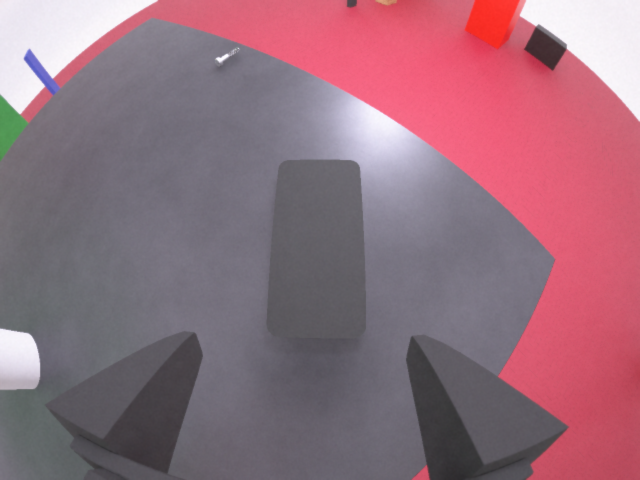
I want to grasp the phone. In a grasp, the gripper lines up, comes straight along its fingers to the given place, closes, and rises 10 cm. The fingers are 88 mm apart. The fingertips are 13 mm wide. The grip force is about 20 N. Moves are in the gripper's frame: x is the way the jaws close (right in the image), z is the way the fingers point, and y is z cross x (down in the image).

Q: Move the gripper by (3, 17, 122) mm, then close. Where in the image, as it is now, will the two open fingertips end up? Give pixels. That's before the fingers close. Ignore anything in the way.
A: (263, 261) and (369, 260)

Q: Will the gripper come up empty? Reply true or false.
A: false

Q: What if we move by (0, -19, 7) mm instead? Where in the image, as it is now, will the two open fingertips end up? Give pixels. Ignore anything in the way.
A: (195, 297) and (411, 299)

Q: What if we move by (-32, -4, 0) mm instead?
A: (139, 327) and (330, 343)
